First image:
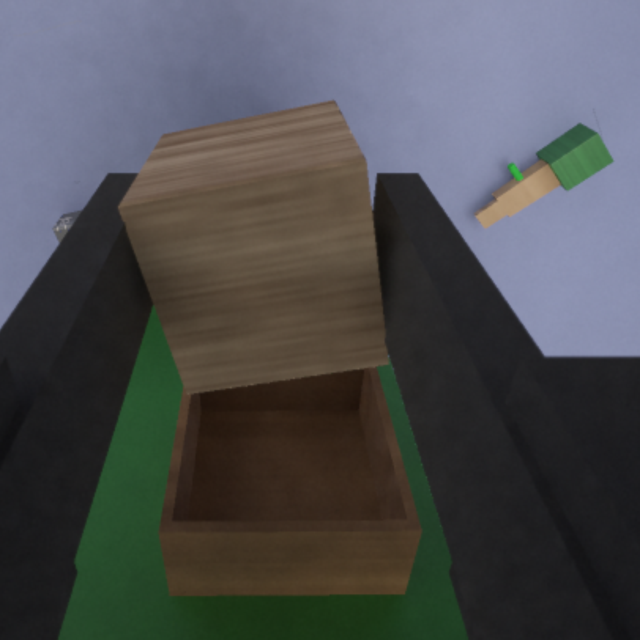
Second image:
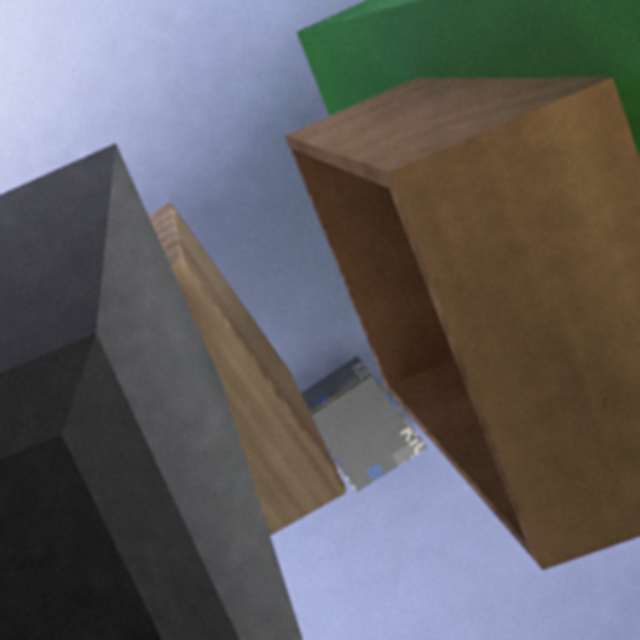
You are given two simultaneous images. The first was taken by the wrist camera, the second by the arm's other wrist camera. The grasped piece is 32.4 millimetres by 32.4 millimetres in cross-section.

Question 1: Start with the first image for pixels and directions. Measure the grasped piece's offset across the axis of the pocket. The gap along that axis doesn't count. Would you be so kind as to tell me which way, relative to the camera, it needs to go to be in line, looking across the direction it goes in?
Toward the camera

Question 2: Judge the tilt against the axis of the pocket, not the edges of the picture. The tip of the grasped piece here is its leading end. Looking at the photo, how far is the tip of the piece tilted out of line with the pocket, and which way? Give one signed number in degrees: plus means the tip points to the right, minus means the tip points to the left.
11°

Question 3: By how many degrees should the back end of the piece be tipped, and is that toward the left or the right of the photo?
11°, toward the right.

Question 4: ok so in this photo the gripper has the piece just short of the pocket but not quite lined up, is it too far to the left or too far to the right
too far to the left

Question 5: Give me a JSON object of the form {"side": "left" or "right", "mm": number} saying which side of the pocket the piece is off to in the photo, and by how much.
{"side": "left", "mm": 0.8}
